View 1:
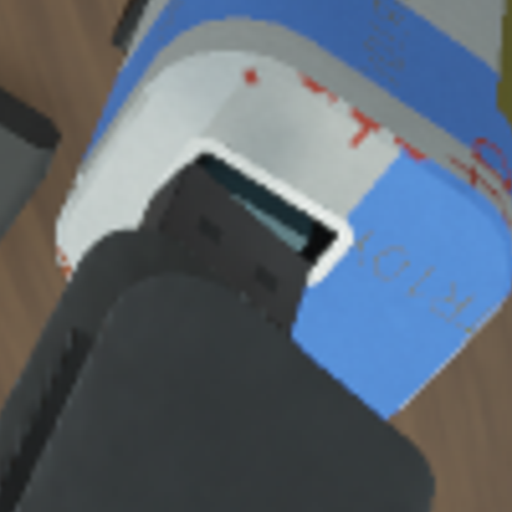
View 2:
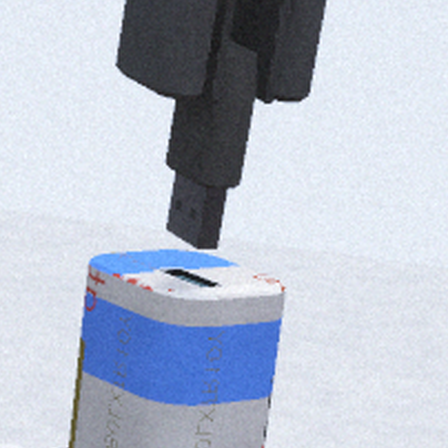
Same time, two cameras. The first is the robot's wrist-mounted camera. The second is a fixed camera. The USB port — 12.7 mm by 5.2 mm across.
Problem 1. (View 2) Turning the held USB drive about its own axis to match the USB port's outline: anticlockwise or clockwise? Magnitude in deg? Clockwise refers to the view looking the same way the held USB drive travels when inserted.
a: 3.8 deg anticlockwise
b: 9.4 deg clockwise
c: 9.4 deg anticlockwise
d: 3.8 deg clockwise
c
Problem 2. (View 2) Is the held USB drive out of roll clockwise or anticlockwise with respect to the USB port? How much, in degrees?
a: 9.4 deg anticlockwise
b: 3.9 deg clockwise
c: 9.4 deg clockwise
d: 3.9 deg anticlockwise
c
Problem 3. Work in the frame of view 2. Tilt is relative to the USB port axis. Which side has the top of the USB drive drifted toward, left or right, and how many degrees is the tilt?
Right, 2.6°
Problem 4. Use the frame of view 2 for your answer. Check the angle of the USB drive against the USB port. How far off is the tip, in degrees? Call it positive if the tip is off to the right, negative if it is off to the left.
-2.6°
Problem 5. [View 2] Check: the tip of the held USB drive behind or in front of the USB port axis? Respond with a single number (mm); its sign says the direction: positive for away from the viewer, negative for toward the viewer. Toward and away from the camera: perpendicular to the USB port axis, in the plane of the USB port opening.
-3.8
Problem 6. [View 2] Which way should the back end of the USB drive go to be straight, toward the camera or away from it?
Away from the camera, by 2.9°.
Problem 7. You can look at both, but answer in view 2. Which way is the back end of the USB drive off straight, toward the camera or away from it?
Toward the camera, by 2.9°.
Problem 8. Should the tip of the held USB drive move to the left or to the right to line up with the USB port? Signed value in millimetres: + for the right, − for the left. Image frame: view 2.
0.8
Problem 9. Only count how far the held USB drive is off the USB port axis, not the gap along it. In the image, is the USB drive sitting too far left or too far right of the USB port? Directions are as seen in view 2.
Left
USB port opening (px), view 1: [256, 212]
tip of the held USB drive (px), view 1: [235, 229]
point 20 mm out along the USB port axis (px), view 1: [215, 373]
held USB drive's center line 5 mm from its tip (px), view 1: [220, 266]
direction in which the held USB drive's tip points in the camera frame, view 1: [0.06, -0.67, 0.74]
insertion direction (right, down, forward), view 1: [0.01, -0.70, 0.72]
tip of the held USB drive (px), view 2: [191, 239]
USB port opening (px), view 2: [190, 278]
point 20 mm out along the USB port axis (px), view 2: [204, 170]
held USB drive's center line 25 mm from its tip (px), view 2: [214, 105]
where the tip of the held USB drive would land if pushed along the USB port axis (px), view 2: [186, 282]
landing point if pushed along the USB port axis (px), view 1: [251, 170]
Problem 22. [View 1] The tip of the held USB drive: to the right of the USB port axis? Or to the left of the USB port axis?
left
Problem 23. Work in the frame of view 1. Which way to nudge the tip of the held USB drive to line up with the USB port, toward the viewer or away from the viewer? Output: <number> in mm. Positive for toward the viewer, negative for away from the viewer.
-3.7
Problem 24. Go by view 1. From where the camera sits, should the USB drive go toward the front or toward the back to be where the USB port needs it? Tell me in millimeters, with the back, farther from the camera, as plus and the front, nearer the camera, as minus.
+3.7 mm
